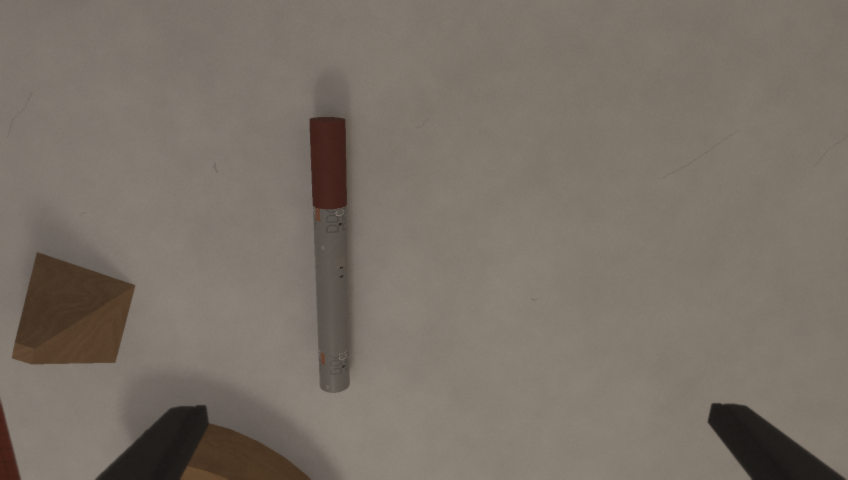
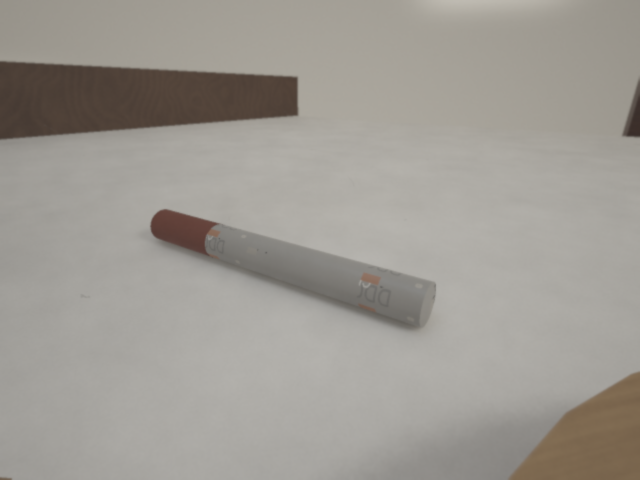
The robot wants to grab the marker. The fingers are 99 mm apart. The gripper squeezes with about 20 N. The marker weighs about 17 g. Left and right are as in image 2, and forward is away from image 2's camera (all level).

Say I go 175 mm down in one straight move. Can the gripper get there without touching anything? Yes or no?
No
